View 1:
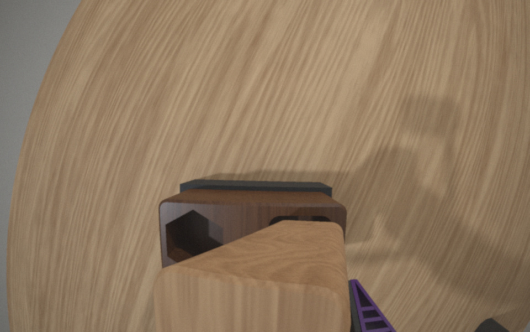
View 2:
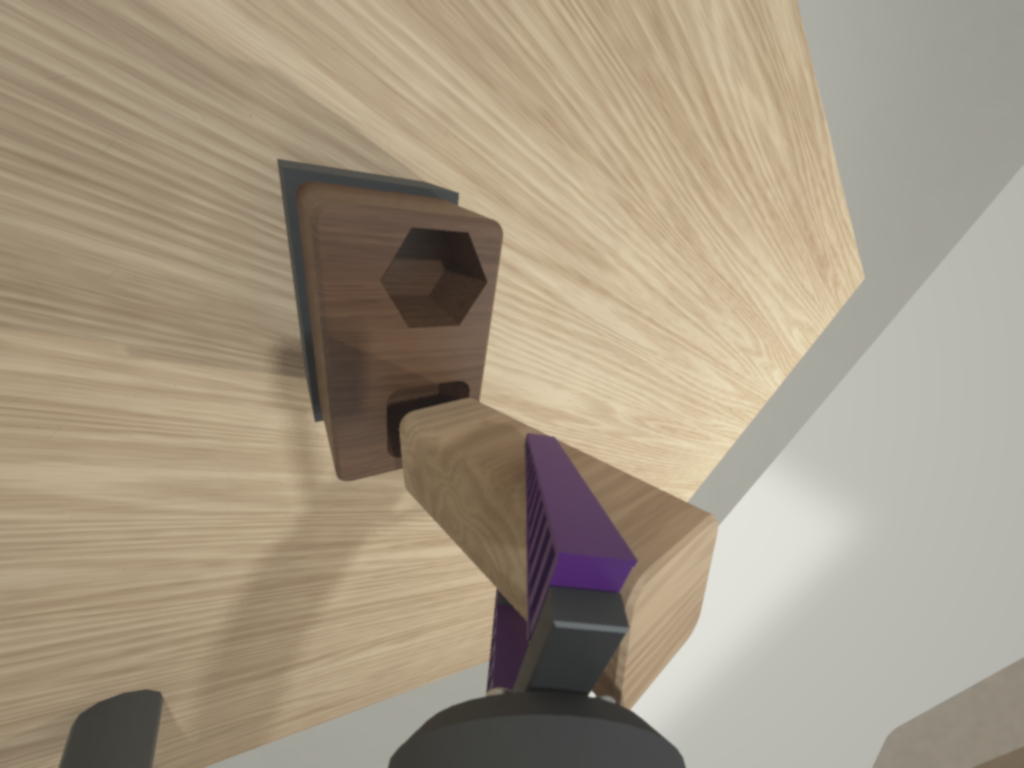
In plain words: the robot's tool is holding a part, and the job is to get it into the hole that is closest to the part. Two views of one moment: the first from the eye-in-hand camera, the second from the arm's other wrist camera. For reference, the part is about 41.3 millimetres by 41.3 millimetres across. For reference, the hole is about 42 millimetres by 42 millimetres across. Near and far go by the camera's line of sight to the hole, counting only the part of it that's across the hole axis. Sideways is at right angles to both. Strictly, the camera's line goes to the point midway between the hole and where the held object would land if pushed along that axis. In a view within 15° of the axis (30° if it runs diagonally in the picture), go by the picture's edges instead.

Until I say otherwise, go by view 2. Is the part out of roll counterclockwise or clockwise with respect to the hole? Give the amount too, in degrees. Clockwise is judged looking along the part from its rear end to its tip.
0.0°

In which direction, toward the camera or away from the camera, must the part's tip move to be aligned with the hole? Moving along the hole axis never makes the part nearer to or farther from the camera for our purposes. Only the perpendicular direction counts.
toward

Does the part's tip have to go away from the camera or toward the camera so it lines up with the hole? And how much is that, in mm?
toward, 2.3 mm

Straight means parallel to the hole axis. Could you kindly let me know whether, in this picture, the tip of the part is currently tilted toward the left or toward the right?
The tip is tilted toward the left.

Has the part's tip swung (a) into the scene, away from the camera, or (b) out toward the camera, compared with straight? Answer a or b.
a

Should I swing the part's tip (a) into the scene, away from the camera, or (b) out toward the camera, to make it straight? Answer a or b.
b

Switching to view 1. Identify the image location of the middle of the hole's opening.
[300, 246]

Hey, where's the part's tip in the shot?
[307, 255]

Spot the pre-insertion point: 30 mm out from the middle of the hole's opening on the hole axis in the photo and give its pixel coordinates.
[306, 264]

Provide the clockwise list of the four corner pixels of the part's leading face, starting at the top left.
[276, 221], [341, 224], [337, 287], [274, 282]

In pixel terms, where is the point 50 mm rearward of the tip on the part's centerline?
[293, 280]

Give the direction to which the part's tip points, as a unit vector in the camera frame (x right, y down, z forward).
[0.27, 0.11, 0.96]

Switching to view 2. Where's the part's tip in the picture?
[442, 444]

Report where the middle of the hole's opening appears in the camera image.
[429, 419]

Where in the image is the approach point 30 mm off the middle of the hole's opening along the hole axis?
[451, 457]

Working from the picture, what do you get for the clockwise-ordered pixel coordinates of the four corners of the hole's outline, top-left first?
[386, 390], [471, 378], [463, 443], [386, 460]

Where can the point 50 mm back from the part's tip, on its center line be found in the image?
[507, 491]

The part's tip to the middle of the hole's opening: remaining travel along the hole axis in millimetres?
17.4 mm

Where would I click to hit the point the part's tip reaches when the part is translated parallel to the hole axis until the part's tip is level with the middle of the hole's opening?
[430, 423]

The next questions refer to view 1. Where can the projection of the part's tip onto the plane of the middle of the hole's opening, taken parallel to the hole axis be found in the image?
[303, 245]

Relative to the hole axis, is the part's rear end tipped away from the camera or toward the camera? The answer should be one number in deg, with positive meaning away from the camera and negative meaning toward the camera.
-13.2

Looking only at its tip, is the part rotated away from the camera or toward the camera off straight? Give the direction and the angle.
Away from the camera, 13.2°

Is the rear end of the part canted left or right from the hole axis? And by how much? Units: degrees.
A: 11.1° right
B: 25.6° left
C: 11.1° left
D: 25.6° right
C

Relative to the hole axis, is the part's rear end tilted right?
no
